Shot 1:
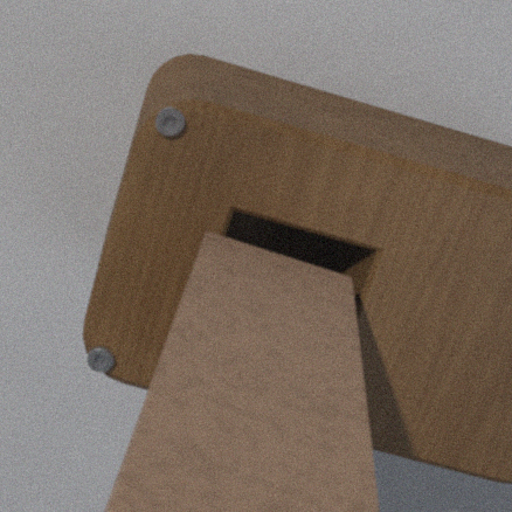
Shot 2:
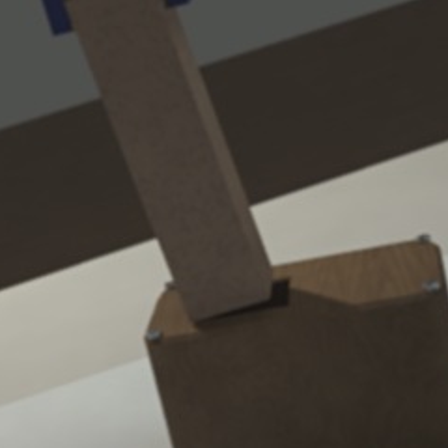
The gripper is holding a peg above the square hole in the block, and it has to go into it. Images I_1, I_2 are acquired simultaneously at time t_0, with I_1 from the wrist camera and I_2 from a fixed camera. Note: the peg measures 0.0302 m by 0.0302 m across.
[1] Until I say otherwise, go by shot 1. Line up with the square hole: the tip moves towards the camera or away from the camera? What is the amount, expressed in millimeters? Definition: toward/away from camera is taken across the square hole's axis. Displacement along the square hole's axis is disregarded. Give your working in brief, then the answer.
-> Shot 1: tip at [255, 321], square hole at [282, 300]
Shot 2: tip at [232, 296], square hole at [247, 297]
Let g be the gap along the axis, d the offset away from shot 1's camera, and s the offset to the right in shot 1
s ≈ -6.3 mm
In shot 1 it looks 2.9 mm out along the axis: 0.39 g + 0.92 d + 0.04 s = 2.9
In shot 2 it looks 1.8 mm out along the axis: 0.95 g - 0.3 d + 0.11 s = 1.8
Solving: g = 3.3 mm, d = 2.0 mm
So: towards, 2.0 mm

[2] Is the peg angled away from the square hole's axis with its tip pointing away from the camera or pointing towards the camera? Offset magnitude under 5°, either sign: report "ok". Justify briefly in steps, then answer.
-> Tip at [255, 321]
50 mm back along its center line: [238, 440]
If it were straight, that would be at [276, 450]
The difference has a component of 15.2 px towards the camera
At about 5.73 px/mm, that's 15.2 / 5.73 = 2.7 mm
Its tail end leans asin(2.7 / 50) = 3° that way, so its tip points away from the camera
So: ok

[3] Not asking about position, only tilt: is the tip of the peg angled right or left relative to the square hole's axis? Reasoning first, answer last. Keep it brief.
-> Tip at [255, 321]
50 mm back along its center line: [238, 440]
If it were straight, that would be at [276, 450]
The difference has a component of 35.8 px left
At about 6.48 px/mm, that's 35.8 / 6.48 = 5.5 mm
Its tail end leans asin(5.5 / 50) = 6° that way, so its tip points right
So: right

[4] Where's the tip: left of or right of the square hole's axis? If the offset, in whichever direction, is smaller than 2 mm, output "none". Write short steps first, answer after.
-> Tip at [255, 321], square hole at [282, 300]
Gap along the axis ≈ 3.3 mm
Pushed straight in, it lands at [254, 315]
Its miss has a component of 30.7 px left
Scale that way ≈ 4.89 px/mm
Offset = 30.7 / 4.89 = 6.3 mm
So: left
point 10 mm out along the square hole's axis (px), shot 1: [287, 319]
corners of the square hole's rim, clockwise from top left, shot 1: [233, 211], [378, 252], [329, 383], [190, 346]
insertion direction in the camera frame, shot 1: [0.00, -0.31, 0.95]
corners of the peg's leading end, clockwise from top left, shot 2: [197, 293], [273, 270], [269, 298], [189, 322]
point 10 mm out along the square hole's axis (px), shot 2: [241, 272]
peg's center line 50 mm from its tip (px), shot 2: [185, 172]
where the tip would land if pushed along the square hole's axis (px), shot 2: [234, 304]

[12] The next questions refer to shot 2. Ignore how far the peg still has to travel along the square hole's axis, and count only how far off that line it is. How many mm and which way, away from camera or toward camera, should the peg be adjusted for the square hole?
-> 4.1 mm away from the camera.

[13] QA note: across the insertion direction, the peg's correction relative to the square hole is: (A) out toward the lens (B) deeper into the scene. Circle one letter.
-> B

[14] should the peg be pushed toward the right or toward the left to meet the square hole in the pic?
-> toward the right

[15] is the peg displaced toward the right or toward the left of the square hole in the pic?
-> toward the left

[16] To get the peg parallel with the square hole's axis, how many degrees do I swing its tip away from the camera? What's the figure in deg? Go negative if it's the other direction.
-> 1

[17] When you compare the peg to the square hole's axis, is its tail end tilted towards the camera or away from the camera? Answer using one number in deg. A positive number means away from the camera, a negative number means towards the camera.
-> 1
